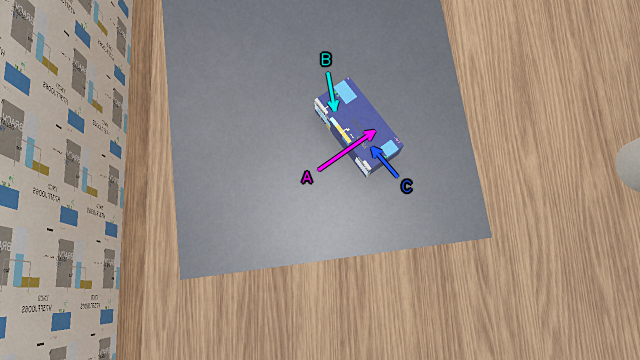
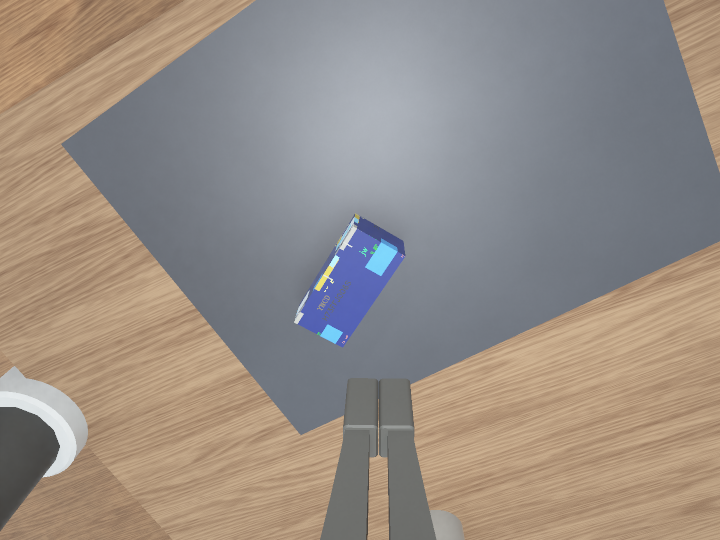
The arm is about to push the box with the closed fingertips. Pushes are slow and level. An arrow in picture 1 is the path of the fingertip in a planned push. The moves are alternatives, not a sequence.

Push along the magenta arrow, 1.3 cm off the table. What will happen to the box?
It slides, and turns counterclockwise by about 40° (seen from above).

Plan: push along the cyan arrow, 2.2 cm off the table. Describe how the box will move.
It slides, and turns counterclockwise by about 15° (seen from above).

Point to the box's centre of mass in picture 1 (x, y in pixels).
(357, 127)
